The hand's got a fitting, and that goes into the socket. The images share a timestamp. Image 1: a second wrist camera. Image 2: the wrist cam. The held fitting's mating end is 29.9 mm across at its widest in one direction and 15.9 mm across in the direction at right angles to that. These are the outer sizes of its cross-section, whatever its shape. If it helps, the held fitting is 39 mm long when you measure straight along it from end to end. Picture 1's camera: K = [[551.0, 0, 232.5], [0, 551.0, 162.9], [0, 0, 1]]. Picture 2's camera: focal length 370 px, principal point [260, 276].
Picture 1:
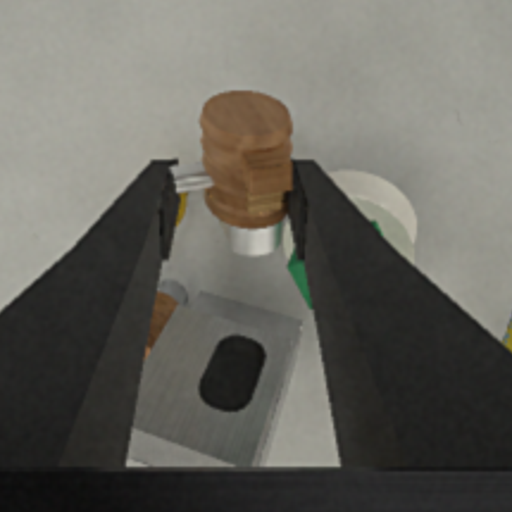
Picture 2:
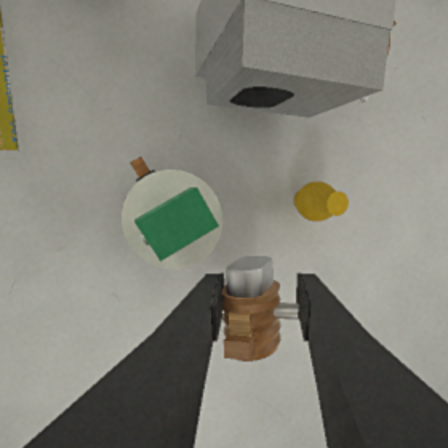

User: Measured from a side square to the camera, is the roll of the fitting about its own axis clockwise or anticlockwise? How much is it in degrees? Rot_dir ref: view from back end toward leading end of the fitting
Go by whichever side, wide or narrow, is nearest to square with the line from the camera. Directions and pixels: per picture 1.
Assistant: anticlockwise, 15.7°
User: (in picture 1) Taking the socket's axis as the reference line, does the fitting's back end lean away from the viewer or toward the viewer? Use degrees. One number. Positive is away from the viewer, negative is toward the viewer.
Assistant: 1.6
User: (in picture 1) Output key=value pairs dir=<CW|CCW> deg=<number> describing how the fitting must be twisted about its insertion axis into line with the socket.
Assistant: dir=CW deg=33.8
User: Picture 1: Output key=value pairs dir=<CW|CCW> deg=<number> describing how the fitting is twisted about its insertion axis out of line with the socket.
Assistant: dir=CCW deg=33.8
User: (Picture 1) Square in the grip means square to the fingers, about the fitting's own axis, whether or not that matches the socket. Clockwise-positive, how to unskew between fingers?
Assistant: +15.0°
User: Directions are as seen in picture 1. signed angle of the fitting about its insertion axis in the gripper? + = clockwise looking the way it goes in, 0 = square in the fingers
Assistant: -15.0°
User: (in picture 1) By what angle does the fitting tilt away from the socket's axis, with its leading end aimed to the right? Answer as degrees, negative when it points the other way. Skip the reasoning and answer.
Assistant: 4.6
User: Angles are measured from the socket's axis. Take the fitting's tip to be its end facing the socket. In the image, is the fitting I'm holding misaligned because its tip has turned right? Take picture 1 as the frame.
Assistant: Yes
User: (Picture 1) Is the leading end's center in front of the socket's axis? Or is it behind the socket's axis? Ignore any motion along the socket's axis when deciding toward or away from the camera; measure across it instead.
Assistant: behind
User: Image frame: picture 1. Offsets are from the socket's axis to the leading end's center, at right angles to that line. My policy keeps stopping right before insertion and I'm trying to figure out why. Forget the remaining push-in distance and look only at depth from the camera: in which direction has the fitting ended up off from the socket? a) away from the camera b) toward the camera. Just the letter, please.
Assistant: a
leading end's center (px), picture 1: [247, 227]
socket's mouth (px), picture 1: [233, 370]
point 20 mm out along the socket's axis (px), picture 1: [236, 333]
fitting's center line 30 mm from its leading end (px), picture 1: [245, 141]
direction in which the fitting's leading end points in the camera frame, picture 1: [0.03, 0.87, 0.50]
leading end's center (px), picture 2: [250, 262]
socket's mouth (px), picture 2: [260, 98]
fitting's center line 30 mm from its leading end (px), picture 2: [252, 326]
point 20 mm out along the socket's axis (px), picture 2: [257, 152]
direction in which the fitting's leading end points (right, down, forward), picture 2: [-0.03, -0.97, -0.25]
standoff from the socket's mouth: 65.4 mm
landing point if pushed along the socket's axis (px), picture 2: [258, 99]
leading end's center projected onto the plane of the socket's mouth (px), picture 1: [235, 365]
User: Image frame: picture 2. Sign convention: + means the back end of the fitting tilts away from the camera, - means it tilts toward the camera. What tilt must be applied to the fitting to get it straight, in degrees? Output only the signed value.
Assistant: -1.8
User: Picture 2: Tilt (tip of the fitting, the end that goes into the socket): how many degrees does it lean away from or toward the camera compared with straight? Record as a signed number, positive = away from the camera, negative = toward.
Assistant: -1.8°
